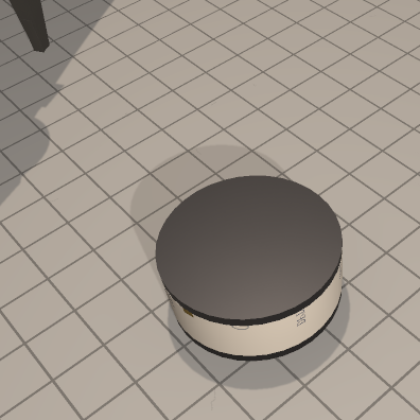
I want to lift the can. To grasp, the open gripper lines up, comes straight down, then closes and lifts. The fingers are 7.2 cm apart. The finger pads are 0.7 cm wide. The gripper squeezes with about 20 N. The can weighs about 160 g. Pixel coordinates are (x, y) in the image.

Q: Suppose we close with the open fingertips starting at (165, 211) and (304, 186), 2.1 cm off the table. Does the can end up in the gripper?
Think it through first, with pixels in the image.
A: Way in: clear.
The fingers overlap it by 1.4 cm from their tips.
They meet a corner or a slope.
That's too steep for friction to hold.
Answer: No.
